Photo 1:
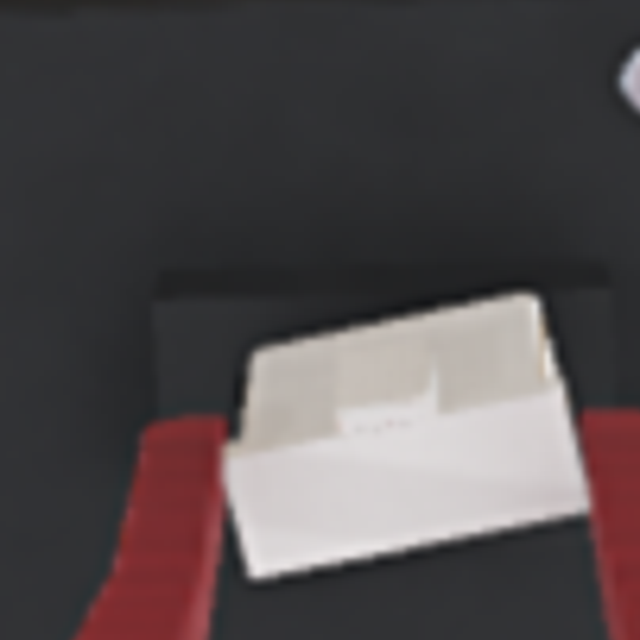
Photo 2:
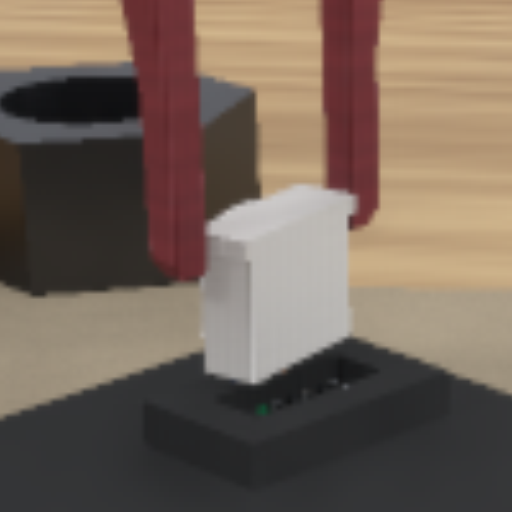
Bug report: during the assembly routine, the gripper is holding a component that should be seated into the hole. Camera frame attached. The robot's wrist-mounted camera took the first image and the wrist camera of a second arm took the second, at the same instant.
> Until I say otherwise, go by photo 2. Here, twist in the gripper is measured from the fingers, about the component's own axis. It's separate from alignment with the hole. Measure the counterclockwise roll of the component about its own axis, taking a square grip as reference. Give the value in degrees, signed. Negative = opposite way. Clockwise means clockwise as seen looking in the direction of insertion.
12
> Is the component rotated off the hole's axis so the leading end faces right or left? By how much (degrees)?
0°
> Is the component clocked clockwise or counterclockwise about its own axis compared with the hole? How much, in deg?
Counterclockwise, 12°
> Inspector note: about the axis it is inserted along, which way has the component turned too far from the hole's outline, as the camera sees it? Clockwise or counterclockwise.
counterclockwise
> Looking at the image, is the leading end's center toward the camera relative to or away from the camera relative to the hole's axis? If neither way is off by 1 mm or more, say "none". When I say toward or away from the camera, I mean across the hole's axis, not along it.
Away
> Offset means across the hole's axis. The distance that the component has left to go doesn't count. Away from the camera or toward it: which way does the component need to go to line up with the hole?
toward
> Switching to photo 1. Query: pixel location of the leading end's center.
(404, 370)
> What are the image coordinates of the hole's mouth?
(385, 423)
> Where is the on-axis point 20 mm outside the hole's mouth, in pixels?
(383, 583)
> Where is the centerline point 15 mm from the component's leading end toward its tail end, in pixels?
(404, 482)
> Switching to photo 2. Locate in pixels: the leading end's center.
(279, 355)
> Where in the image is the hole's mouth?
(298, 384)
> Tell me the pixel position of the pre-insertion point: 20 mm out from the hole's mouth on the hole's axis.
(291, 195)
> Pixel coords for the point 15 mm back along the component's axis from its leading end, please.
(273, 214)
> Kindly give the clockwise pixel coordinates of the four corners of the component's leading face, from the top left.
(202, 374), (302, 325), (352, 336), (254, 387)
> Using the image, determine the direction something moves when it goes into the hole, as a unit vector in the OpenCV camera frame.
[-0.01, 0.91, 0.42]
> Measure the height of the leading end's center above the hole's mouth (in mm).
1.8 mm
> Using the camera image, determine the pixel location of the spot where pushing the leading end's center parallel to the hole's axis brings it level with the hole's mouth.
(280, 371)
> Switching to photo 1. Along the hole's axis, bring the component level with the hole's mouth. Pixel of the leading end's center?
(404, 358)
